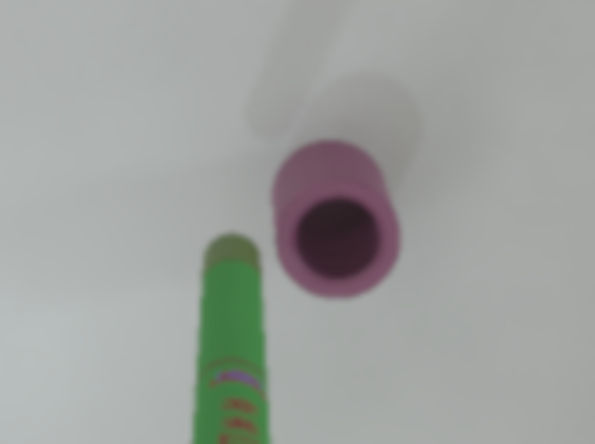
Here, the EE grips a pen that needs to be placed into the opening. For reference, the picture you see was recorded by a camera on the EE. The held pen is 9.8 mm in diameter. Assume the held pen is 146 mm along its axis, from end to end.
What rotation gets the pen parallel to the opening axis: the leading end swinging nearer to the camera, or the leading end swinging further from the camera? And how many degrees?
0°
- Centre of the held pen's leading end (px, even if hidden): (232, 258)
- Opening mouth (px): (338, 241)
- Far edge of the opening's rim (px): (342, 281)
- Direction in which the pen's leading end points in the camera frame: [0.00, -0.28, 0.96]
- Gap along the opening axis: 7 mm
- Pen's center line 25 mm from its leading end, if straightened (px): (231, 312)
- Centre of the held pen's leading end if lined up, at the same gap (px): (341, 254)
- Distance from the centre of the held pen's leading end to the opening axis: 18 mm
